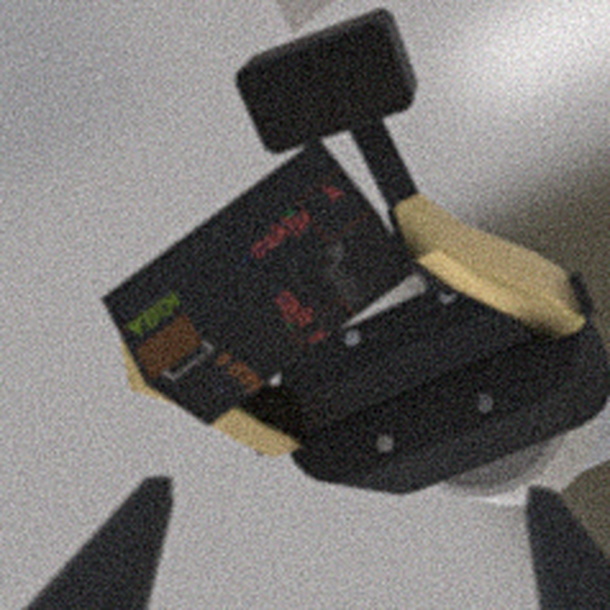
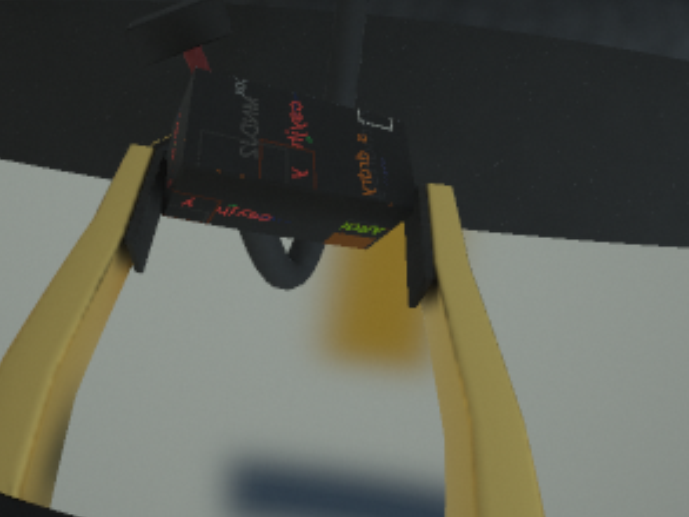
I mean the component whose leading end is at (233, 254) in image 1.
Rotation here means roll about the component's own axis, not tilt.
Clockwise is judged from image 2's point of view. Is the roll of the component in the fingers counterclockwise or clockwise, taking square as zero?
clockwise

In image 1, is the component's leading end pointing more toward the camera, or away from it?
toward

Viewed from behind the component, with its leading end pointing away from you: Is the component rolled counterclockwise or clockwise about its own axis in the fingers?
clockwise

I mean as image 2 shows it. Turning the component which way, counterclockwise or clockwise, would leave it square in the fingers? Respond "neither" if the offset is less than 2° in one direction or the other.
counterclockwise

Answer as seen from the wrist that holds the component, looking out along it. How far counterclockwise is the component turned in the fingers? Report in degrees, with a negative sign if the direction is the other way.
-18
